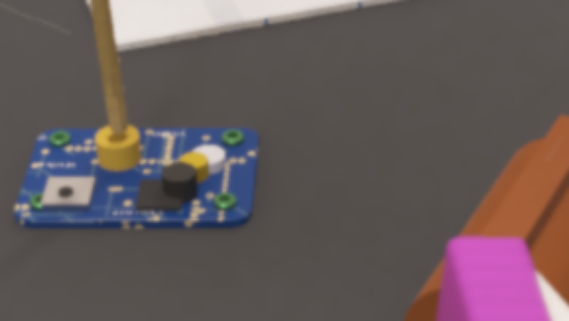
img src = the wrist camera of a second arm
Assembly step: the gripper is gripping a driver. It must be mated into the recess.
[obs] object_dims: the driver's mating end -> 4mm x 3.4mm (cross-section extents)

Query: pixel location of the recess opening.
(117, 136)
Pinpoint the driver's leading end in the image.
(119, 129)
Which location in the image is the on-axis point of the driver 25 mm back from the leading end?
(104, 32)
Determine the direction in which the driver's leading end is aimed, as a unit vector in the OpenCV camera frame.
[0.07, 0.73, 0.68]
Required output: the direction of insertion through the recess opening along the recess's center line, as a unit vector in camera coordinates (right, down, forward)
[0.06, 0.80, 0.59]
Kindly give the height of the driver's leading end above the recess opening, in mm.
3.2 mm
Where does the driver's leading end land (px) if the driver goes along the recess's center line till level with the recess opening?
(120, 142)
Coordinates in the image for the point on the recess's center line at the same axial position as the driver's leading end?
(115, 123)
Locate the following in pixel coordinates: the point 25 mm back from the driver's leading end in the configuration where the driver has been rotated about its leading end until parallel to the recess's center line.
(107, 24)
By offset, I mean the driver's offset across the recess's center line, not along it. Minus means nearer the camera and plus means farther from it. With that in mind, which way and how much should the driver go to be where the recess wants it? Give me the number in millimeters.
+2.6 mm
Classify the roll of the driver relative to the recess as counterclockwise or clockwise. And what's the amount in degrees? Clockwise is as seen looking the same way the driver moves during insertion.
Can't tell exactly from this view: somewhere between 23° clockwise and 23° counterclockwise. A closer look or another angle would help.
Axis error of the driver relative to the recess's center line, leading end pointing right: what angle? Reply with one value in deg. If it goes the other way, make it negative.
1
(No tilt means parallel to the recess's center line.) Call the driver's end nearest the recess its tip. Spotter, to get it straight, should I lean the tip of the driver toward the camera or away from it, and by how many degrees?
Toward the camera, 6°
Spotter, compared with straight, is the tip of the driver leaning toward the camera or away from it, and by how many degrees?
Away from the camera, 6°
